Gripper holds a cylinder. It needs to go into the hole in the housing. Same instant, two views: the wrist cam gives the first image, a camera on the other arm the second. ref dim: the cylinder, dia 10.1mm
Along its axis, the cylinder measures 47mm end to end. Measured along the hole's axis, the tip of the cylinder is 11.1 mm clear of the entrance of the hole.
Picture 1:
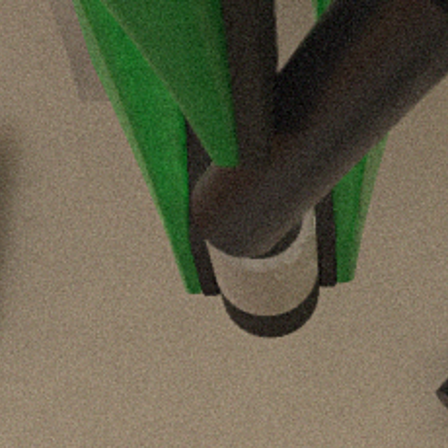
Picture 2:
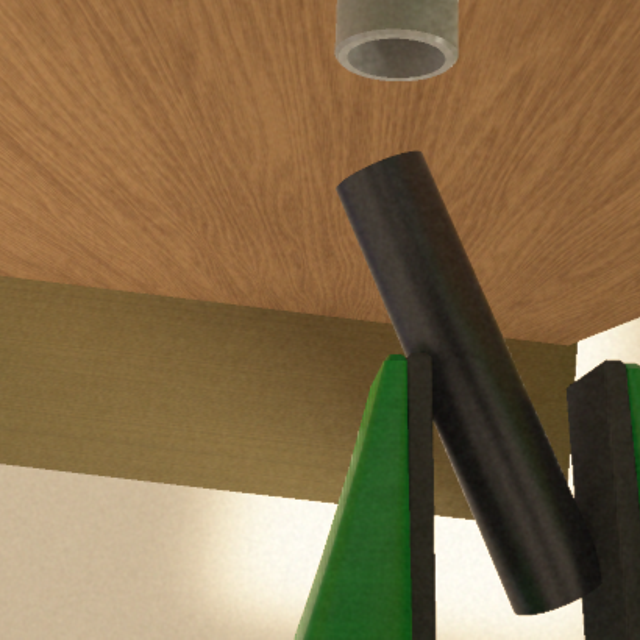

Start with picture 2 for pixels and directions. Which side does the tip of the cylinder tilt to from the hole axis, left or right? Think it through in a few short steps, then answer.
Tip at x=379, y=171
30 mm back along its center line: x=492, y=434
If it were straight, that would be at x=371, y=459
The difference has a component of 121.5 px right
At about 9.85 px/mm, that's 121.5 / 9.85 = 12.3 mm
Its tail end leans asin(12.3 / 30) = 24° that way, so its tip points left
Final answer: Left
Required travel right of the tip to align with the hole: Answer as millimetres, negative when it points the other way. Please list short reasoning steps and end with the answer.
Tip at x=379, y=171, hole at x=396, y=59
Gap along the axis ≈ 11.1 mm
Pushed straight in, it lands at x=381, y=75
Its miss has a component of 14.0 px left
Scale that way ≈ 9.24 px/mm
Offset = 14.0 / 9.24 = 1.5 mm
Final answer: 1.5
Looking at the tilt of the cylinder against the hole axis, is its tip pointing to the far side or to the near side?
Near side
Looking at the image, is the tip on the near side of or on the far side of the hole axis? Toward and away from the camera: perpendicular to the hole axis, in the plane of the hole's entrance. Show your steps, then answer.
Picture 2: tip at x=379, y=171, hole at x=396, y=59
Picture 1: tip at x=238, y=211, hole at x=258, y=216
Let g be the gap along the axis, d the offset away from picture 2's camera, and s the offset to the right in picture 2
s ≈ -1.5 mm
In picture 2 it looks 12.0 mm out along the axis: 0.92 g + 0.4 d = 12.0
In picture 1 it looks 0.9 mm out along the axis: 0.43 g - 0.9 d - 0.09 s = 0.9
Solving: g = 11.1 mm, d = 4.5 mm
Final answer: Far side
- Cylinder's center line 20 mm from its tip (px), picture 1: x=312, y=125
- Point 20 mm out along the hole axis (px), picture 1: x=242, y=126
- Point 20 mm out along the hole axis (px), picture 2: x=392, y=244
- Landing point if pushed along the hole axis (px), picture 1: x=247, y=254
